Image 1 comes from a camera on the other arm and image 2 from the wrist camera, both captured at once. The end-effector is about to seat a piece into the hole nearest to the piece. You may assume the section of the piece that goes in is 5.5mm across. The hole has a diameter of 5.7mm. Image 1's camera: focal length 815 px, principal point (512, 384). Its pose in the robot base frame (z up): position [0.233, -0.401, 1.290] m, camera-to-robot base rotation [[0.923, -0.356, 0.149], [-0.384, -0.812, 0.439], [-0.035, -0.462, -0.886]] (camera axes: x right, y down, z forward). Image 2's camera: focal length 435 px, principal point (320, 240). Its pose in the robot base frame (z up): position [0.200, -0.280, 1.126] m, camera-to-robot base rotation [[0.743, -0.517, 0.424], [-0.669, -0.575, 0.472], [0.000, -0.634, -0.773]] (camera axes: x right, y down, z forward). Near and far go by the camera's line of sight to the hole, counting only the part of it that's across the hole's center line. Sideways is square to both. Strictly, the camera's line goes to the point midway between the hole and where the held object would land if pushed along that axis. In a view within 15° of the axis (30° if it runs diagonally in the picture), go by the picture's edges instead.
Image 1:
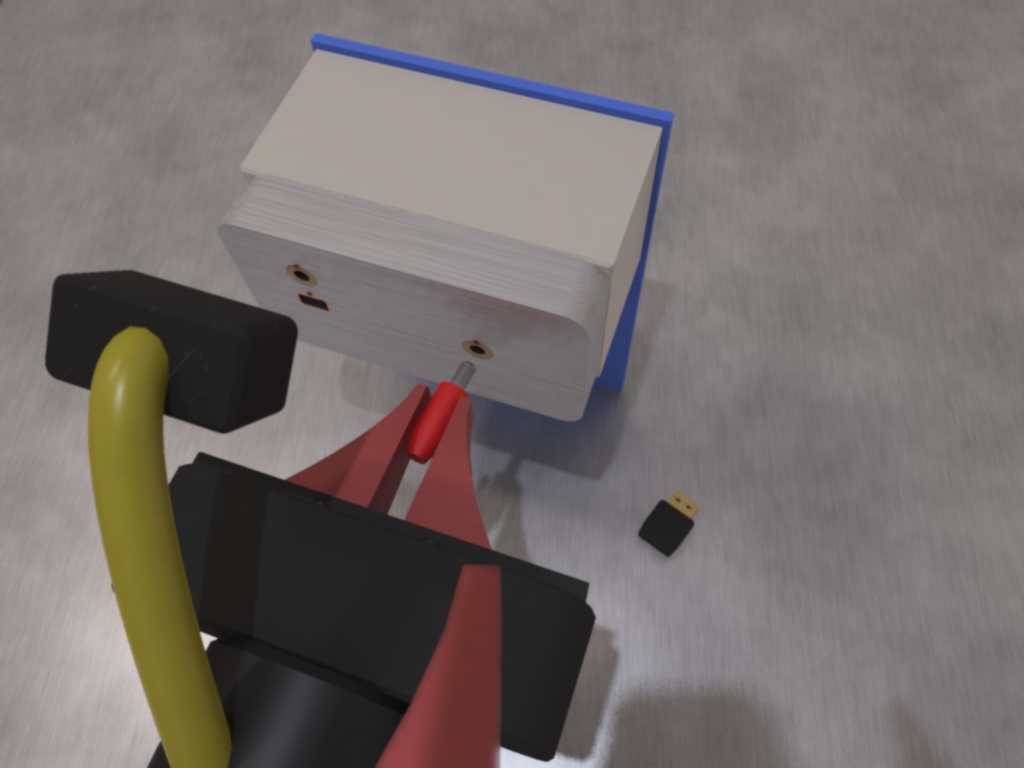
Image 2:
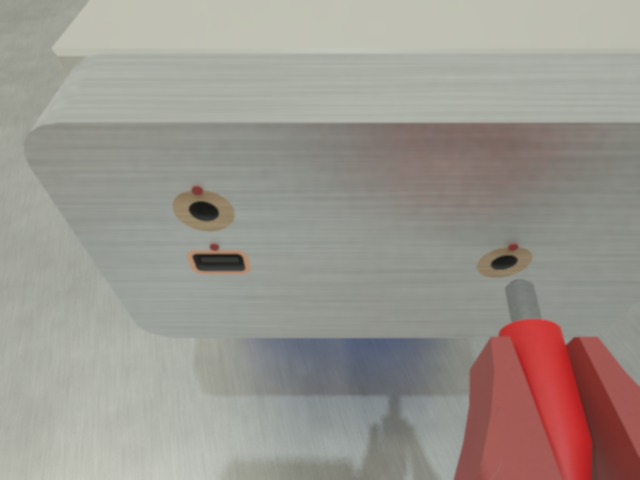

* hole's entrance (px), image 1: (477, 349)
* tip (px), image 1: (469, 364)
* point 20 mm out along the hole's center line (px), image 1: (456, 399)
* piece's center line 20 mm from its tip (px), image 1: (441, 413)
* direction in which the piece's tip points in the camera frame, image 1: [0.43, -0.80, 0.41]
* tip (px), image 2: (518, 284)
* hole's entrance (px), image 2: (504, 262)
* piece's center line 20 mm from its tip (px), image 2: (539, 380)
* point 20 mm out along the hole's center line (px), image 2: (532, 347)
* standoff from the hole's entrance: 7.4 mm
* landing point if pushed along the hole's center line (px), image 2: (508, 255)
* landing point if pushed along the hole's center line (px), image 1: (477, 346)

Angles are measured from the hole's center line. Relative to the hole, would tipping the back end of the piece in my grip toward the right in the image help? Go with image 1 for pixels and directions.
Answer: Yes

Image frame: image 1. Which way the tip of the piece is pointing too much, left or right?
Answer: It points too much to the right.

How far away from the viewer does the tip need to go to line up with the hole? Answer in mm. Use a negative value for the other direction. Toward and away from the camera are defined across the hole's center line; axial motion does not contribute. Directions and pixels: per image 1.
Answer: 2.4

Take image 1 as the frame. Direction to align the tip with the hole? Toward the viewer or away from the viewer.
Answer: away

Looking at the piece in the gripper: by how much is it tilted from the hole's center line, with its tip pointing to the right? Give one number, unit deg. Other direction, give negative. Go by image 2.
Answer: 5.4

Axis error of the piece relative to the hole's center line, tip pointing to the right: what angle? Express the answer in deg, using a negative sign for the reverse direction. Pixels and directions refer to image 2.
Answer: 5.4
